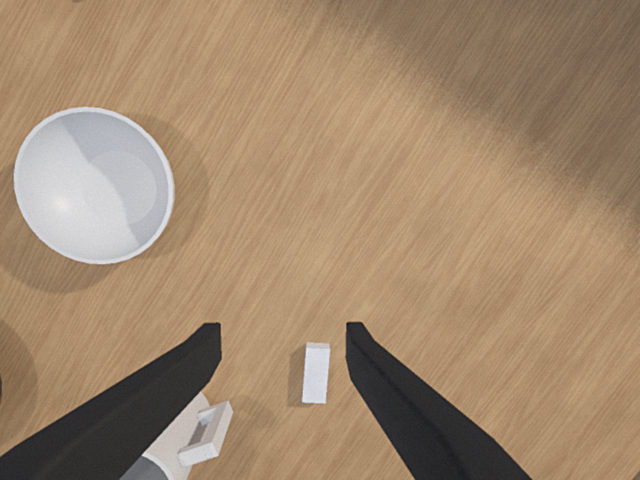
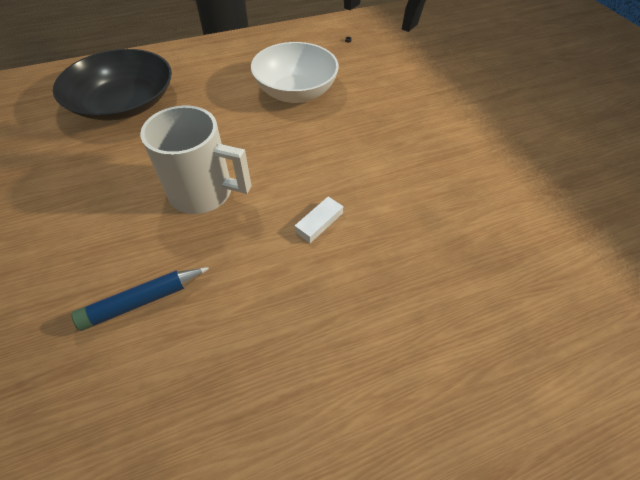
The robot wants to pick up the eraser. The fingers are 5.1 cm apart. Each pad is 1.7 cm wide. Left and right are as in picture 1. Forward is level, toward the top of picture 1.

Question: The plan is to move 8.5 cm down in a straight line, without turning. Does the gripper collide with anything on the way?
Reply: No.
